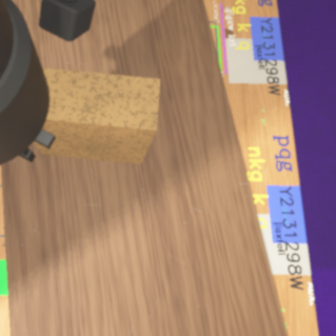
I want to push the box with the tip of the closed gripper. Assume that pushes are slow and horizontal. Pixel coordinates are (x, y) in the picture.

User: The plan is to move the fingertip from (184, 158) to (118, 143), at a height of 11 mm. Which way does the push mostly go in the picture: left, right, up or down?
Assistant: left

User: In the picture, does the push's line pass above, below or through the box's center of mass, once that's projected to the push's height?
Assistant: Through it

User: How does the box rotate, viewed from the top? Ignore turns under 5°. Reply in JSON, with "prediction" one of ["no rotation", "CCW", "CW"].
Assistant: {"prediction": "no rotation"}
